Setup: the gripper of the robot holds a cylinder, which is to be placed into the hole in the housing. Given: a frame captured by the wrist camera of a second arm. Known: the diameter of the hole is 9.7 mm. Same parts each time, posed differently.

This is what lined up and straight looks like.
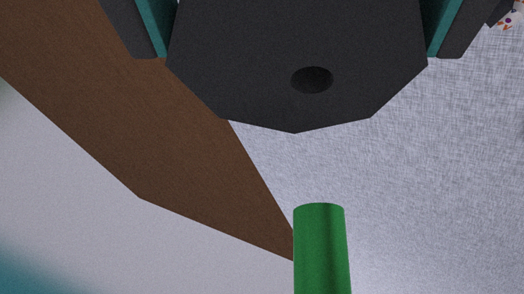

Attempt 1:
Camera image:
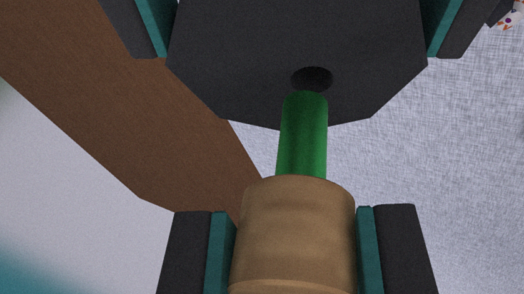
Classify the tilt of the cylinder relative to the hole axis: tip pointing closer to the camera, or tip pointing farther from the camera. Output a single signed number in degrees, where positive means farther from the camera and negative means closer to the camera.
5
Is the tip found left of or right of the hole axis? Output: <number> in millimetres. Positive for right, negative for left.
-1.6
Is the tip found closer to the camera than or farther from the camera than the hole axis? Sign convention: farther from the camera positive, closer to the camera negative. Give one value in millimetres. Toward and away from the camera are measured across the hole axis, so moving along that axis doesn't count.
-2.6
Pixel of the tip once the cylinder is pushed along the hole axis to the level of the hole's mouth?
[304, 73]

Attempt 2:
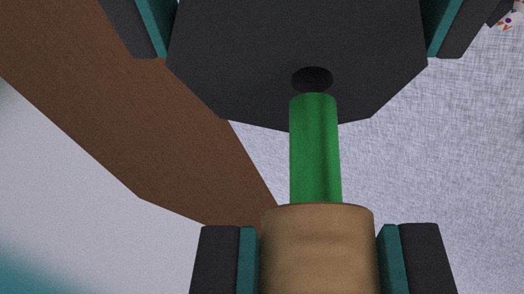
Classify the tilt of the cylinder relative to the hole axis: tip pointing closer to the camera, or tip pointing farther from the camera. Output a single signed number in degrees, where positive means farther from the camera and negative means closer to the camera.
-8
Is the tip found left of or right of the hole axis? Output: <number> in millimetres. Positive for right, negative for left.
-0.1
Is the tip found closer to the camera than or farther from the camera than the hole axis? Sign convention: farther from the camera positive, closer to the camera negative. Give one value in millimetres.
-5.6
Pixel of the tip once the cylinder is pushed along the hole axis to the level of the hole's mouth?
[310, 63]

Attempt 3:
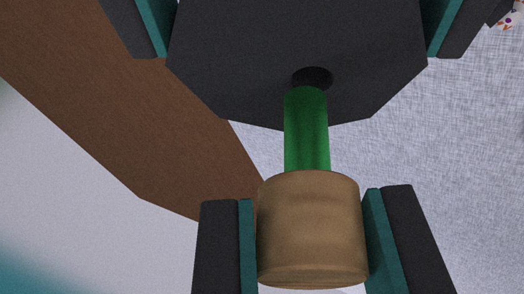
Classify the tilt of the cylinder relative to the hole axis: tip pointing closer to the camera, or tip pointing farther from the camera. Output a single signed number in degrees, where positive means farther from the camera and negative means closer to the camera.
0
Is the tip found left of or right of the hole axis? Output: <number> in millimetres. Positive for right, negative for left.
-1.7
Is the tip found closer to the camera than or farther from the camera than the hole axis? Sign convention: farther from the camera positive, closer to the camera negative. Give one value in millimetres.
1.0
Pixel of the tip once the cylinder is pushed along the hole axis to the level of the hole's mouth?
[304, 83]
